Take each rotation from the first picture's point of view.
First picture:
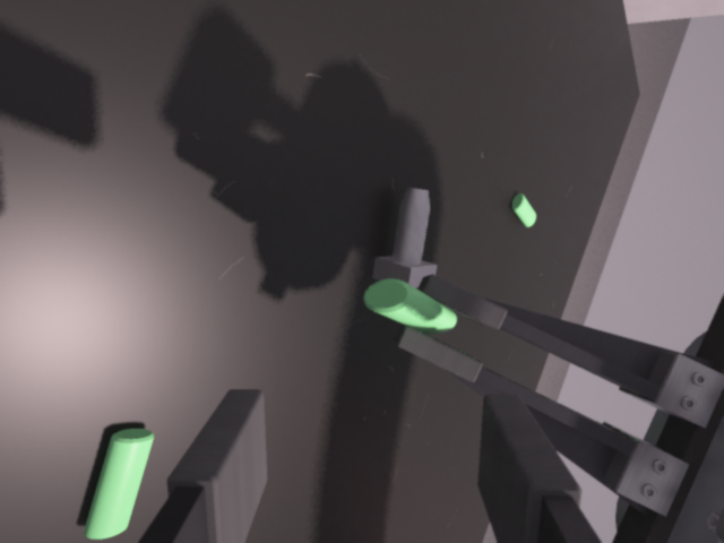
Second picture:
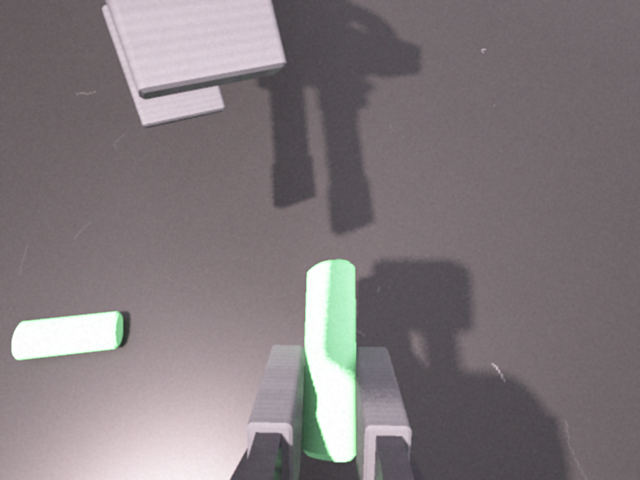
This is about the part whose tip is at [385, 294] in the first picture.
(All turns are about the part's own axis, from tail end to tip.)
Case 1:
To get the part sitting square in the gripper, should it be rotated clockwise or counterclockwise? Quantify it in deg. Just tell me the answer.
clockwise, 27°
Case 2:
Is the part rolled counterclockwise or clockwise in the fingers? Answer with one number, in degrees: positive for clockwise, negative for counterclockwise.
-27
